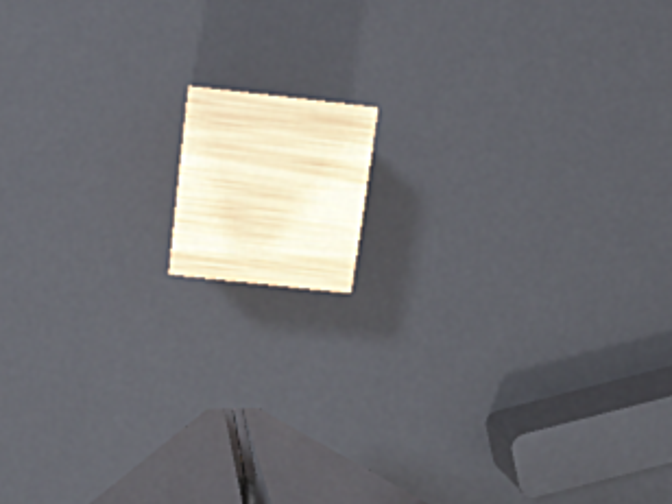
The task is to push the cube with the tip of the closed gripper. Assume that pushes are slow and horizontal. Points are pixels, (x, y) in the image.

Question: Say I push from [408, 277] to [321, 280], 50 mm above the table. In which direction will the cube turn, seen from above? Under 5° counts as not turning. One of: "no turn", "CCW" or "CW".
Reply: CW
